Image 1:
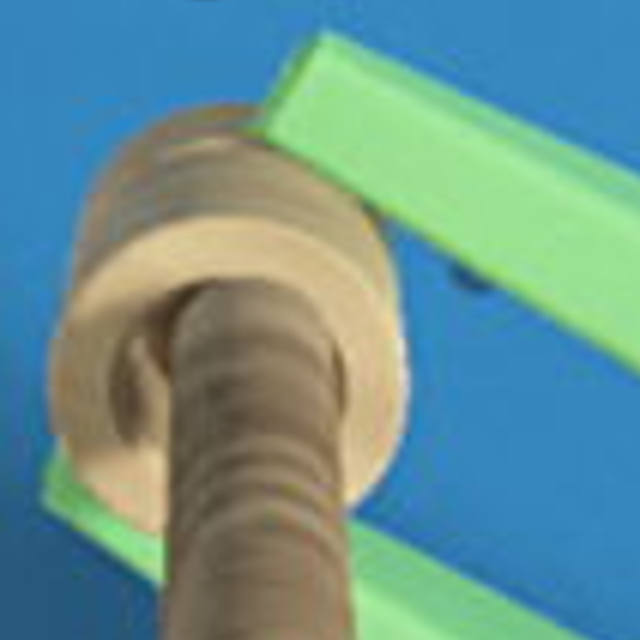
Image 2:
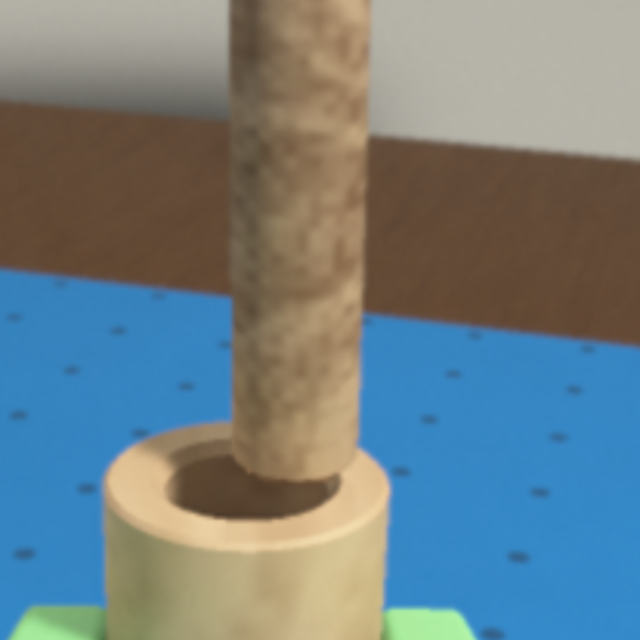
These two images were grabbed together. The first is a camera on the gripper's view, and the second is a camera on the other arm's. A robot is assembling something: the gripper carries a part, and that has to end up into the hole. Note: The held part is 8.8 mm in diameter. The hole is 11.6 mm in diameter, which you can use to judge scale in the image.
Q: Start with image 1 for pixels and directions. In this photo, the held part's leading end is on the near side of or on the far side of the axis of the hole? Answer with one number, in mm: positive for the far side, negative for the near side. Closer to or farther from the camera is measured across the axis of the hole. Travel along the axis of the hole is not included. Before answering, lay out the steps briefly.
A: Image 1: tip at [251, 343], hole at [227, 390]
Image 2: tip at [295, 462], hole at [246, 477]
Let g be the gap along the axis, d the offset away from image 1's camera, and s the offset to the right in image 1
s ≈ 1.2 mm
In image 1 it looks -2.7 mm out along the axis: 0.35 g + 0.94 d - 0.01 s = -2.7
In image 2 it looks 1.1 mm out along the axis: 0.9 g - 0.21 d - 0.39 s = 1.1
Solving: g = 1.0 mm, d = -3.2 mm
=> -3.2
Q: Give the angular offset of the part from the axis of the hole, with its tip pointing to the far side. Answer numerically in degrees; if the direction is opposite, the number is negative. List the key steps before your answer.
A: Tip at [251, 343]
30 mm back along its center line: [257, 582]
If it were straight, that would be at [245, 563]
The difference has a component of 18.3 px to the far side
At about 19.96 px/mm, that's 18.3 / 19.96 = 0.9 mm
Its rear end leans asin(0.9 / 30) = 2° that way, so its tip points to the near side
=> -2
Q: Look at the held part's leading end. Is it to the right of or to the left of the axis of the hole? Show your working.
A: Tip at [251, 343], hole at [227, 390]
Gap along the axis ≈ 1.0 mm
Pushed straight in, it lands at [251, 337]
Its miss has a component of 21.9 px right
Scale that way ≈ 17.93 px/mm
Offset = 21.9 / 17.93 = 1.2 mm
=> Right
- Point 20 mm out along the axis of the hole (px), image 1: [220, 532]
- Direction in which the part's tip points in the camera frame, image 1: [-0.02, -0.36, 0.93]
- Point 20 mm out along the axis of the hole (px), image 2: [250, 201]
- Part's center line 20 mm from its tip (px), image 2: [298, 188]
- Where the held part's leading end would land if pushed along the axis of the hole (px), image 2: [294, 475]
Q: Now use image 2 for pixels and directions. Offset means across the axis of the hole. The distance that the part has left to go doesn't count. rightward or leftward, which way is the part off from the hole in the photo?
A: rightward
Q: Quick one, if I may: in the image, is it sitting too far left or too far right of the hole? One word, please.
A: right
